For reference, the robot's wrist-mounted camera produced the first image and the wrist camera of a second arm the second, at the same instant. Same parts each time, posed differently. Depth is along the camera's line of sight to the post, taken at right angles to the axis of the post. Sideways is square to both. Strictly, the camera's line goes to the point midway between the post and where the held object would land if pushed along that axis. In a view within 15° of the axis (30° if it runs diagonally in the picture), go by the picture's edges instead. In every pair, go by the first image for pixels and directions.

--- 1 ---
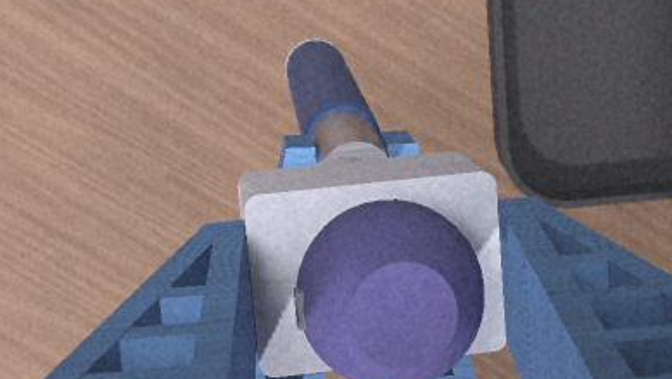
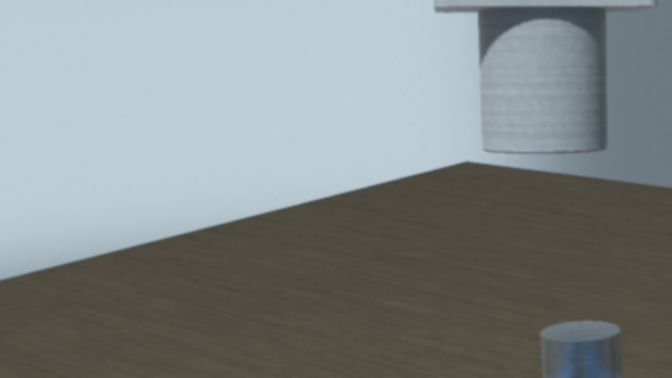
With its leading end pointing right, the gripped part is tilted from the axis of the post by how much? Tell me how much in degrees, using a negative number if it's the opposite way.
-2
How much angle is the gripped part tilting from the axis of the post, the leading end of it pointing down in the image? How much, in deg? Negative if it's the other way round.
3
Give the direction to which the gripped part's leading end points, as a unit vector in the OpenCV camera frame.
[-0.14, -0.12, 0.98]

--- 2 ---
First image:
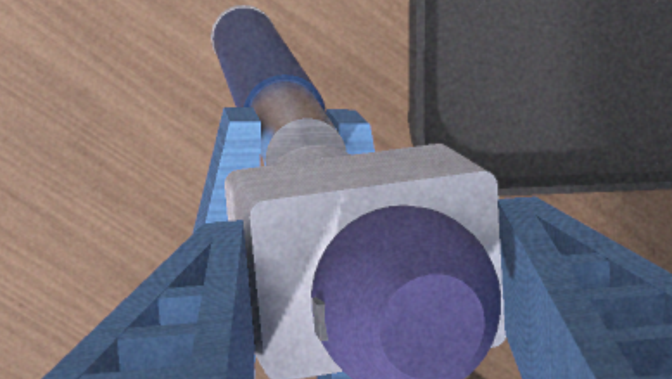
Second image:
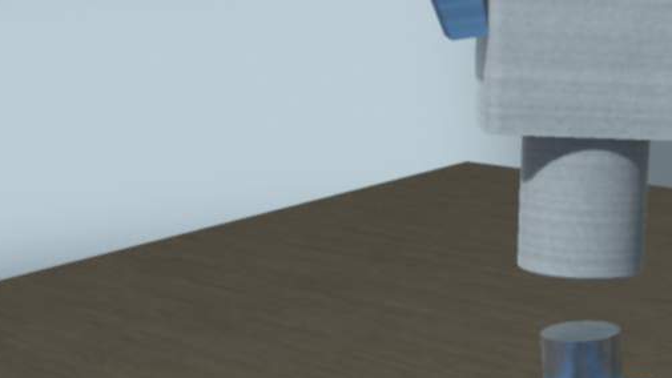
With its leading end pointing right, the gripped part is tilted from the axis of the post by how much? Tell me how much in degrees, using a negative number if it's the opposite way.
-5
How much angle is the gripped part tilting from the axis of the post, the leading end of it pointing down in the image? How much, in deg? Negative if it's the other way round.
1
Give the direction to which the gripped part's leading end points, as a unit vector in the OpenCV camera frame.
[-0.26, -0.17, 0.95]

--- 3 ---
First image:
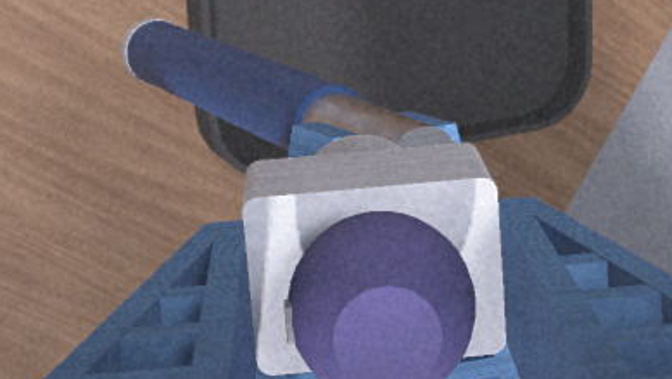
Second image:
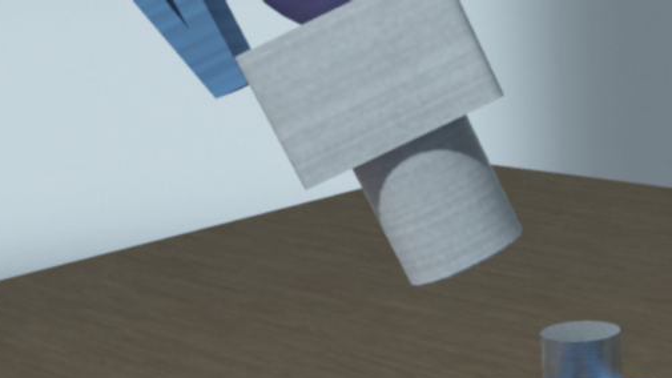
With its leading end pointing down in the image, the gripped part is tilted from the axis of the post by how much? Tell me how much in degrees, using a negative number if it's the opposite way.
-11
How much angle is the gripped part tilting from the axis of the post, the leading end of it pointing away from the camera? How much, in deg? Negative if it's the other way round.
19
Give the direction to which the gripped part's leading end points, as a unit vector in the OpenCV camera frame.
[-0.08, -0.22, 0.97]

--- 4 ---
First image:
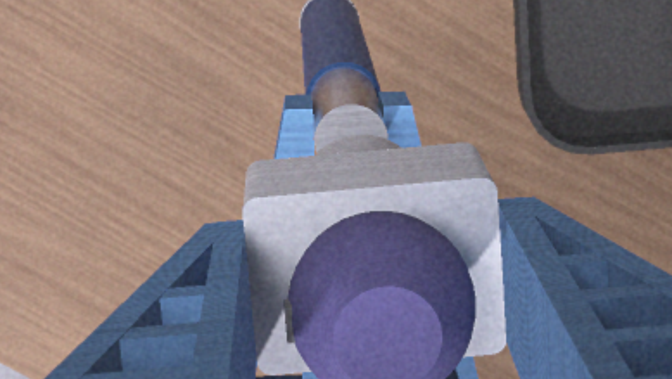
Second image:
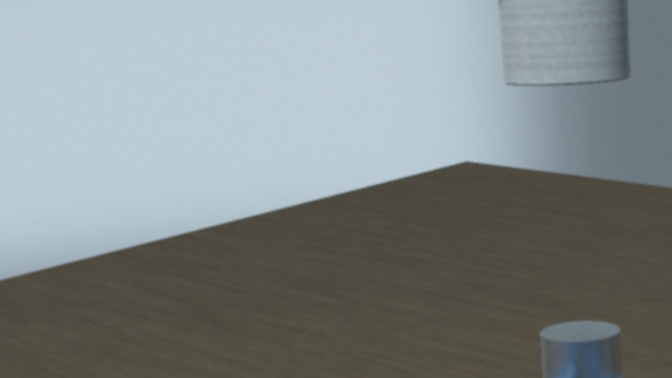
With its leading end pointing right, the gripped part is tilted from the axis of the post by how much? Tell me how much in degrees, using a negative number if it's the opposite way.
0
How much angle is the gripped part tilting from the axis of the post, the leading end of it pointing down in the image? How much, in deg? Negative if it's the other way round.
0
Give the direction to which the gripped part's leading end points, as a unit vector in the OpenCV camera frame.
[-0.08, -0.22, 0.97]
